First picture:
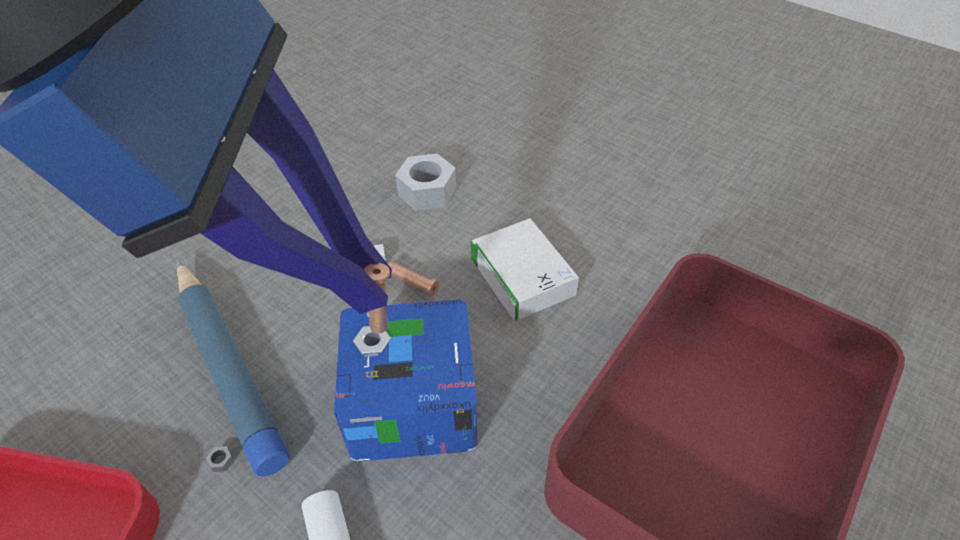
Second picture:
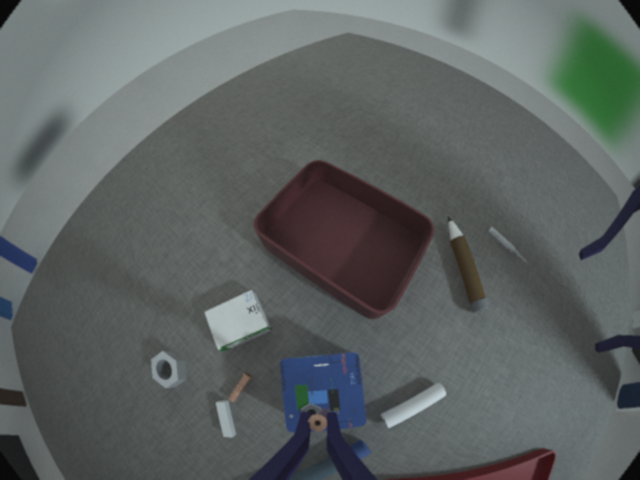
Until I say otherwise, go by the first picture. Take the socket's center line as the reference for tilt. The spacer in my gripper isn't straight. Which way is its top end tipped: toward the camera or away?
Away from the camera.
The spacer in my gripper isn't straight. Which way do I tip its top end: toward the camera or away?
Toward the camera.
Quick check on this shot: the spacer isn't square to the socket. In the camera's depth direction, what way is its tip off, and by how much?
Toward the camera, 5°
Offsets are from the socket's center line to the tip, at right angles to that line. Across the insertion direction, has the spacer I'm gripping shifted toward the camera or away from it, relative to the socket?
It has shifted toward the camera.
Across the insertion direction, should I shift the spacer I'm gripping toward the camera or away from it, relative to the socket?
I should shift it away from the camera.
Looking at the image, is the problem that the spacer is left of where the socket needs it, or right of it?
It's right of it.
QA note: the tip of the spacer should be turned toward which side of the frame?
Right
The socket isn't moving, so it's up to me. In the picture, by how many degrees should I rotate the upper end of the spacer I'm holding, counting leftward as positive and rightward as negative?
7°
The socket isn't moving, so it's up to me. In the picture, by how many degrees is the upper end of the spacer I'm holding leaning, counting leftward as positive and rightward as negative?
-7°
